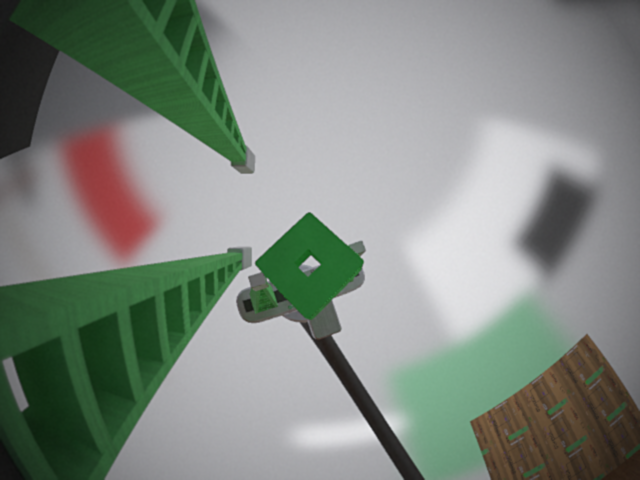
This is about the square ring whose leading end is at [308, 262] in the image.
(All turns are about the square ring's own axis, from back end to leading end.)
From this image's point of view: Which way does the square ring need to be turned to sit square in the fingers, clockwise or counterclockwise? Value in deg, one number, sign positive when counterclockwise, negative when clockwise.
-25

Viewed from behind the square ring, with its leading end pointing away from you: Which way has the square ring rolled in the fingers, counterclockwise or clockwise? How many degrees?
Clockwise, 25°

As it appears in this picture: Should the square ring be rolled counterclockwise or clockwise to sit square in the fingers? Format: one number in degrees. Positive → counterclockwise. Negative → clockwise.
-25
